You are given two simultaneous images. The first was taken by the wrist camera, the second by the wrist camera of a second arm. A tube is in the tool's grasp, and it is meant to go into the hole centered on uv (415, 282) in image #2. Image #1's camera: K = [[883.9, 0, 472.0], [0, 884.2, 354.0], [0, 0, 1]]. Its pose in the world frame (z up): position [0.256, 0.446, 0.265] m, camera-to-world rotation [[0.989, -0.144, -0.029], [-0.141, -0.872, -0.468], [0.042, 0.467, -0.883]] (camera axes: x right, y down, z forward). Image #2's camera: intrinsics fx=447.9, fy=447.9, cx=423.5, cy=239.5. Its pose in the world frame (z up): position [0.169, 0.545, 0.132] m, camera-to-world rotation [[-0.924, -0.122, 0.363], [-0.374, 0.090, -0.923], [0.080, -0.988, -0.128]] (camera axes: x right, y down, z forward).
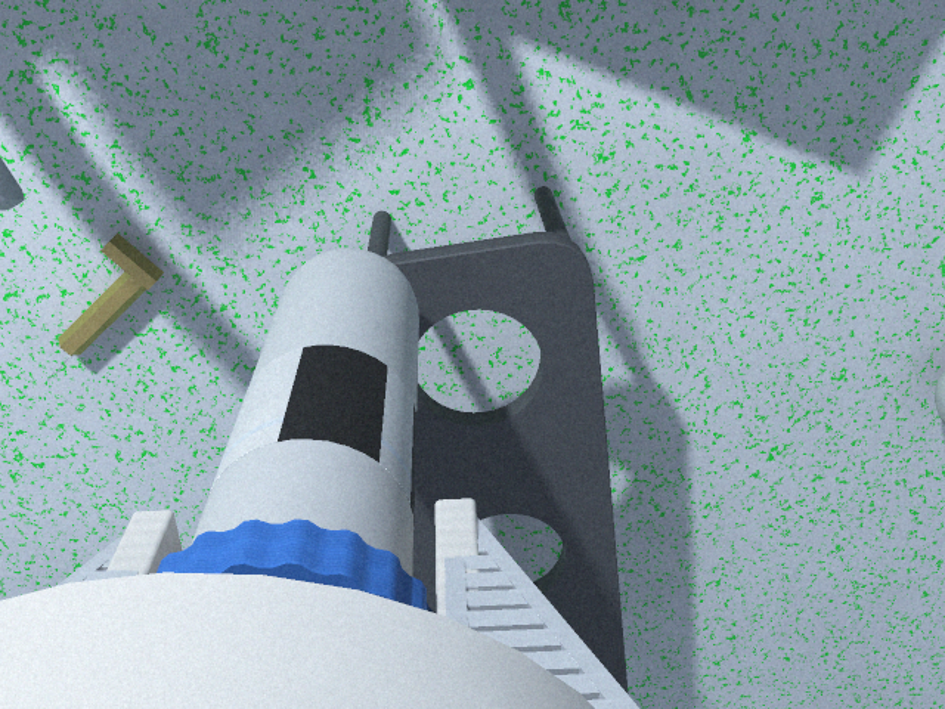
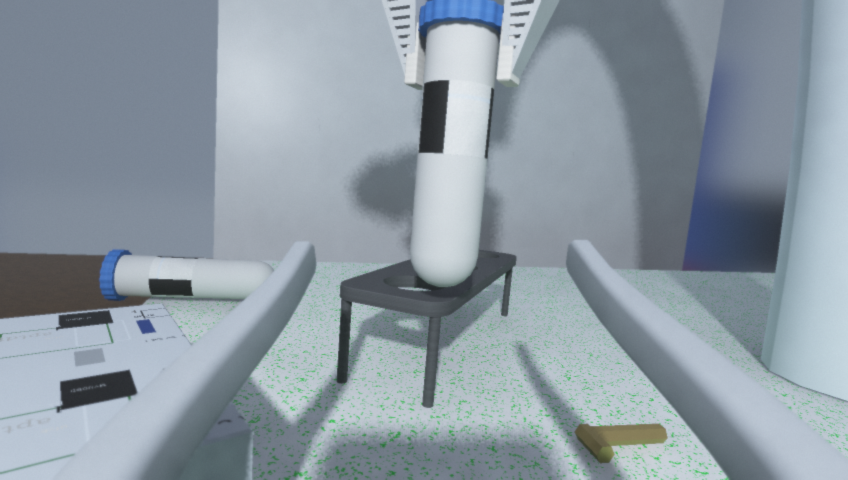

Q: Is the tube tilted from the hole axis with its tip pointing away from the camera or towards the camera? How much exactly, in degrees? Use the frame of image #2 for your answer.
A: 0°
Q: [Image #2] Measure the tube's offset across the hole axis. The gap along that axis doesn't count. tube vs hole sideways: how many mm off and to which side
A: 11.7 mm, right
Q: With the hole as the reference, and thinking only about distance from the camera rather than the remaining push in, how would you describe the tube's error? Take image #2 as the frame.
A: Closer to the camera than the target
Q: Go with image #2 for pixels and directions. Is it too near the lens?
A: Yes
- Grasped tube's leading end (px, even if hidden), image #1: (354, 290)
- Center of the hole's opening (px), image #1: (477, 369)
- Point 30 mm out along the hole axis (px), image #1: (483, 440)
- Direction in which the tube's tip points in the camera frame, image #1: [-0.04, -0.47, 0.88]
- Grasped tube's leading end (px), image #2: (441, 285)
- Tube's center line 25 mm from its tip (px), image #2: (446, 225)
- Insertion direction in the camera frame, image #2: [-0.08, 0.99, 0.13]
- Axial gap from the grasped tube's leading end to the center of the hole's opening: 7.5 mm
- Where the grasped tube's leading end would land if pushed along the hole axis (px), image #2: (439, 303)
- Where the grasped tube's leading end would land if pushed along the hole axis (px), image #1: (357, 276)
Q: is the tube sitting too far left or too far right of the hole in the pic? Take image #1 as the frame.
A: too far left
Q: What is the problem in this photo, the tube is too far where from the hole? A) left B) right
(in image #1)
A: A
